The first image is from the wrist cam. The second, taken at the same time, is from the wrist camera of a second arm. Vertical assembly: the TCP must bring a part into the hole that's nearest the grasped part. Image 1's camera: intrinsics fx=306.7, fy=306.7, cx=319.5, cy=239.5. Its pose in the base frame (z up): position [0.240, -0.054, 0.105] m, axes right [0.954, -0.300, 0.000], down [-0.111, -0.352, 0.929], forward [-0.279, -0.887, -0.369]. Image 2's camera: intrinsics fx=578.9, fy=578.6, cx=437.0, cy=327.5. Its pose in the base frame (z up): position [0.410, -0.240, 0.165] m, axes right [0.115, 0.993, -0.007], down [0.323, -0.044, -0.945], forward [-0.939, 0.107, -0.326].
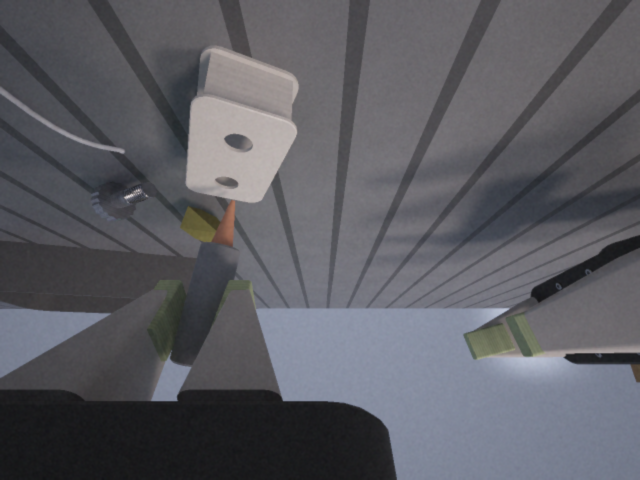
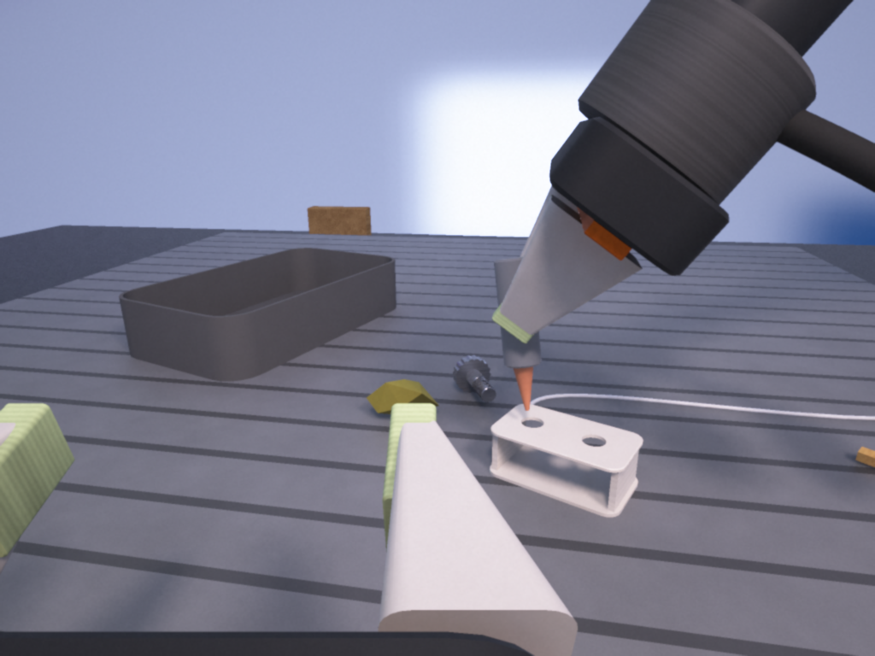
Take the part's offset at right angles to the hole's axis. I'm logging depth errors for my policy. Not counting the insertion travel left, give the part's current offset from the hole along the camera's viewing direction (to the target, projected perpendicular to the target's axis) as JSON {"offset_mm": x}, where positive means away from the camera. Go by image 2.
{"offset_mm": -3}

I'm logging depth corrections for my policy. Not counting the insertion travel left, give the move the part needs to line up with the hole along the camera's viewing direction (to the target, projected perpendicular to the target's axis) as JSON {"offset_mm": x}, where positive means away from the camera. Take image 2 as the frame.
{"offset_mm": 3}

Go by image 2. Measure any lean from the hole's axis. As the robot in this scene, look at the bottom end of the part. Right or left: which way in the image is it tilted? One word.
right

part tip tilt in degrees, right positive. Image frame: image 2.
8.0

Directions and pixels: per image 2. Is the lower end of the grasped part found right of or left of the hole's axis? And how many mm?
left, 3 mm

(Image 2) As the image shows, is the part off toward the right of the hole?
No

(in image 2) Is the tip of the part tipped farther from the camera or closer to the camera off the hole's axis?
closer

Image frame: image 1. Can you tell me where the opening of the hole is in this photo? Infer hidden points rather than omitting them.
[226, 183]

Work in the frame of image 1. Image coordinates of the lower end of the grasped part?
[233, 200]

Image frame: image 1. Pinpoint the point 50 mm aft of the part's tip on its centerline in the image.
[206, 304]

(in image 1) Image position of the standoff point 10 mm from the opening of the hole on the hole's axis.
[224, 201]

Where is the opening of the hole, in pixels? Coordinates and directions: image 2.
[532, 422]

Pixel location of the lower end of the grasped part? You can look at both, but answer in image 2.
[527, 410]

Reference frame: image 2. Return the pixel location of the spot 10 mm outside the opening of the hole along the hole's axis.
[533, 404]

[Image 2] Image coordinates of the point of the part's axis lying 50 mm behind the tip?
[517, 309]

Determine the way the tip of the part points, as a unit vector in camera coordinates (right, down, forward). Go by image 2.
[0.11, 0.98, 0.13]

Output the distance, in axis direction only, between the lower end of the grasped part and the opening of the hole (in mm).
8 mm

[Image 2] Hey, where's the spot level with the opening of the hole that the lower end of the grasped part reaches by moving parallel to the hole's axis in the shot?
[526, 425]

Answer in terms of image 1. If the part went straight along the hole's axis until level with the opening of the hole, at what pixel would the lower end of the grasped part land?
[234, 186]

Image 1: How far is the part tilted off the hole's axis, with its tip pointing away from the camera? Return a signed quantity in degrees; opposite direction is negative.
-11.0
